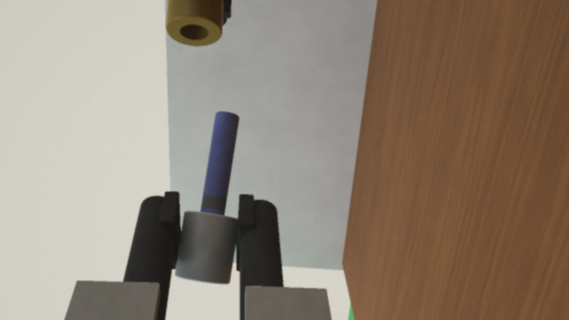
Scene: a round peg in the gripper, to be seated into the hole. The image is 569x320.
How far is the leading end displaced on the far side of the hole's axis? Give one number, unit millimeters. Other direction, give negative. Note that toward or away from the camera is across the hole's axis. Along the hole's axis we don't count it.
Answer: 6
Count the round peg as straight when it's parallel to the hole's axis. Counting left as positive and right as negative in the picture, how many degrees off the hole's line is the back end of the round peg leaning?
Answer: 6°
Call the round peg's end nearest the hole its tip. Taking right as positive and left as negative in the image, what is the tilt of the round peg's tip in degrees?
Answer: 6°
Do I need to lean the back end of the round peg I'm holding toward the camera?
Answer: Yes.
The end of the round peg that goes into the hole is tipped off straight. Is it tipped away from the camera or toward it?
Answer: toward
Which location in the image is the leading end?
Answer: [227, 114]
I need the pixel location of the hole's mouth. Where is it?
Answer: [194, 32]
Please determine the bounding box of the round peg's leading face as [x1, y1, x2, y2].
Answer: [216, 111, 238, 117]
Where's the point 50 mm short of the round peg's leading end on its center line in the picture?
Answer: [206, 250]
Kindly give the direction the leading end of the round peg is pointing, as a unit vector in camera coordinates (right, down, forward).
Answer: [0.15, -0.99, 0.04]
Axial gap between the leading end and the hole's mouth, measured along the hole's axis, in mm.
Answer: 28 mm
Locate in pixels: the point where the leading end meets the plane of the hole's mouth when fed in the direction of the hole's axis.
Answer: [230, 43]
